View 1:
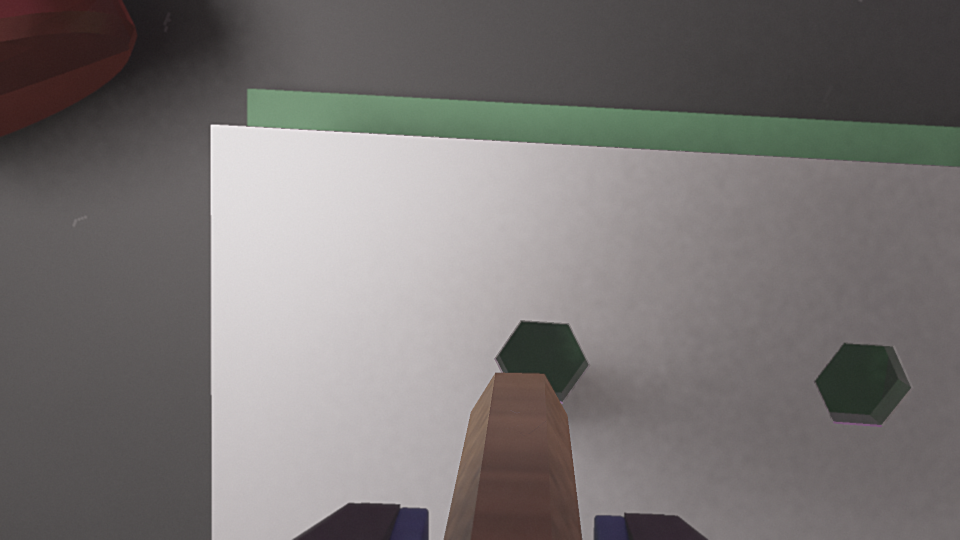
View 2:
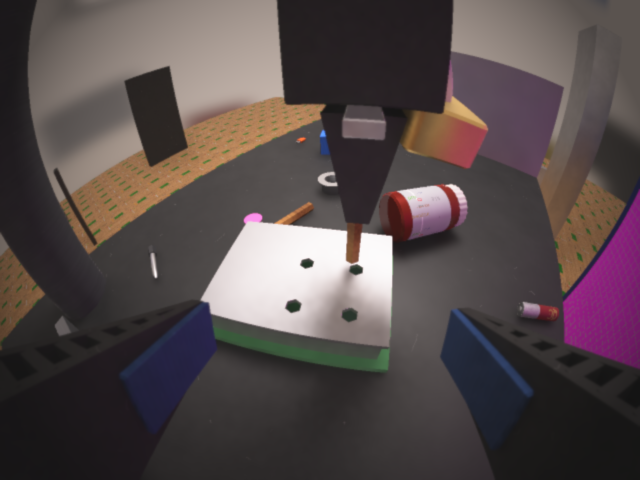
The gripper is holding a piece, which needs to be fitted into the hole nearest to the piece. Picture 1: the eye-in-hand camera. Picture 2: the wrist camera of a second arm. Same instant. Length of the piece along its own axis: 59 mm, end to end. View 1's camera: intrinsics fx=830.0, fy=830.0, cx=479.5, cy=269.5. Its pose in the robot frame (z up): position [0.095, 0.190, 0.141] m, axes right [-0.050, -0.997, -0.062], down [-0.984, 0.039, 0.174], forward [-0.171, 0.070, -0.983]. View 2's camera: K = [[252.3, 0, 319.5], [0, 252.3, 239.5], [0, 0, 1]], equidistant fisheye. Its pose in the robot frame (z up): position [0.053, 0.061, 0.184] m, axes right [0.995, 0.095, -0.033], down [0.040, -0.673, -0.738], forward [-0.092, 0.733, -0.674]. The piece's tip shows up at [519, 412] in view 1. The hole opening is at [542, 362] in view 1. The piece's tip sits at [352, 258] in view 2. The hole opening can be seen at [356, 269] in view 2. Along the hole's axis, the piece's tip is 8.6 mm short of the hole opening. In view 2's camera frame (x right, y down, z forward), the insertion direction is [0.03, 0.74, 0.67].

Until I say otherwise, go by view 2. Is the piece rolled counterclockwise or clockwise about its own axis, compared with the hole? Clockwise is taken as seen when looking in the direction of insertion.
counterclockwise
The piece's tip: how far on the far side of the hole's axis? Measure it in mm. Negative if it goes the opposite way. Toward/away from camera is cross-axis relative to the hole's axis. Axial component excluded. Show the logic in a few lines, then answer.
View 2: tip at [352, 258], hole at [356, 269]
View 1: tip at [519, 412], hole at [542, 362]
Let g be the gap along the axis, d the offset away from view 2's camera, and s the offset to the right in view 2
s ≈ -3.9 mm
In view 2 it looks 7.7 mm out along the axis: 0.66 g + 0.75 d + 0.01 s = 7.7
In view 1 it looks -3.0 mm across the axis (right is positive): -1.0 d + 0.07 s = -3.0
Solving: g = 8.6 mm, d = 2.7 mm
Answer: +2.7
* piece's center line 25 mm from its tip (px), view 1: [514, 507]
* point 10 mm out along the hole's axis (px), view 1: [543, 386]
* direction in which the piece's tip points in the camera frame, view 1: [0.06, -0.17, 0.98]
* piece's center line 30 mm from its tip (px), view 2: [354, 228]
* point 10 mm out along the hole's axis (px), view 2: [357, 260]
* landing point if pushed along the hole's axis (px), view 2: [351, 266]
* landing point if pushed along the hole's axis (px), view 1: [520, 390]
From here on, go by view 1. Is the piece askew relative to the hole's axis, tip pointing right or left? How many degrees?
0°
